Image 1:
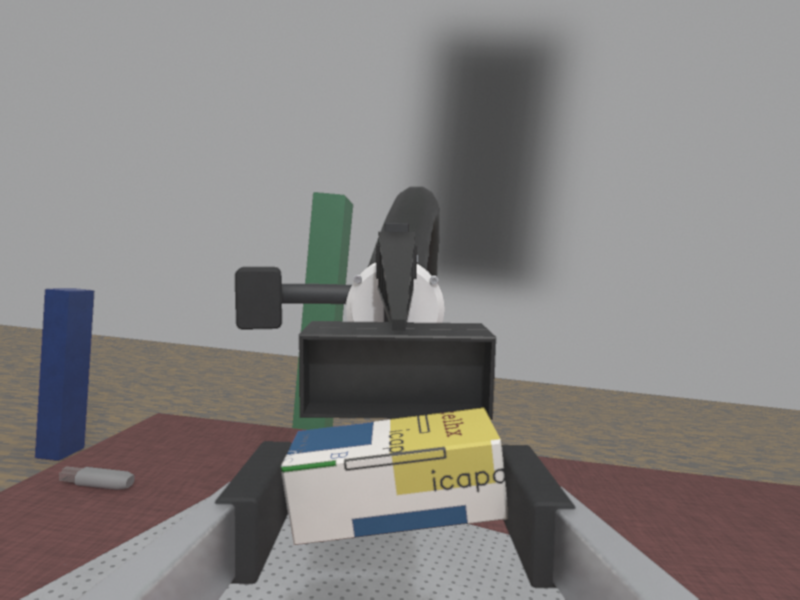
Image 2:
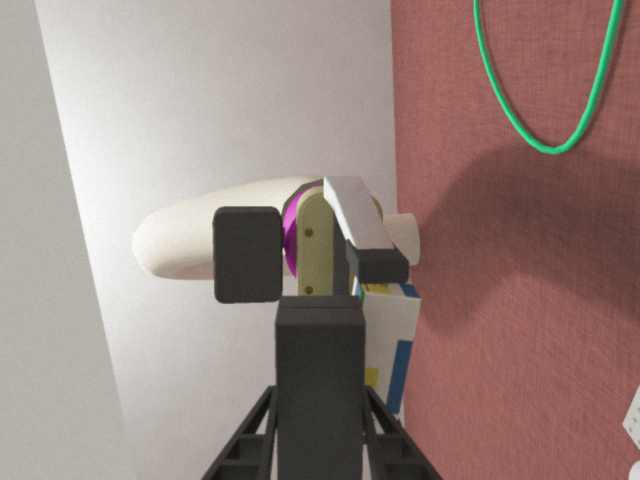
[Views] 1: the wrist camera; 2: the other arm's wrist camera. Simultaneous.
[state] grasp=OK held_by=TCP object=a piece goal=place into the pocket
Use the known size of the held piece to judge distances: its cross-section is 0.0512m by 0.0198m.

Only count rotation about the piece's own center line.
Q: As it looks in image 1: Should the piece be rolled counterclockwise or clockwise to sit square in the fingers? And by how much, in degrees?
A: clockwise, 8 degrees
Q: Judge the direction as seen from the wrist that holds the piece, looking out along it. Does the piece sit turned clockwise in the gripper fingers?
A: no
